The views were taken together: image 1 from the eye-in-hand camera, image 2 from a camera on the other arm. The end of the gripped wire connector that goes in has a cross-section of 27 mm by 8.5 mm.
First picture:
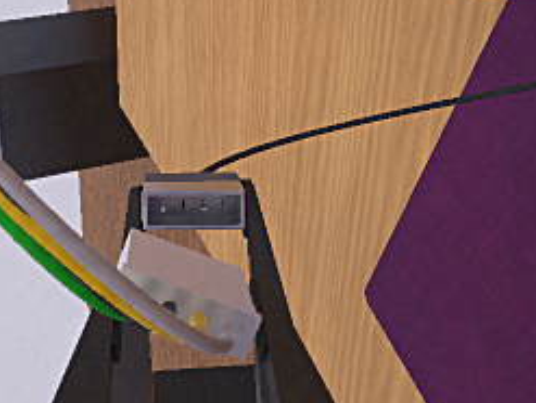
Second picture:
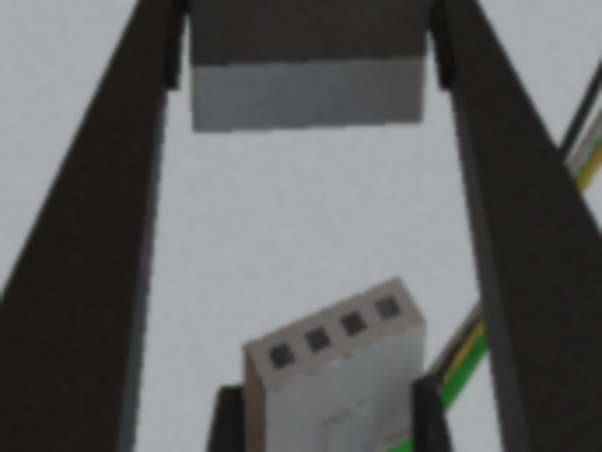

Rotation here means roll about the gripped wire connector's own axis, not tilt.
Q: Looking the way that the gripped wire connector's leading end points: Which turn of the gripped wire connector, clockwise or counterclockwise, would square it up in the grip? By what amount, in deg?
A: counterclockwise, 21.7°
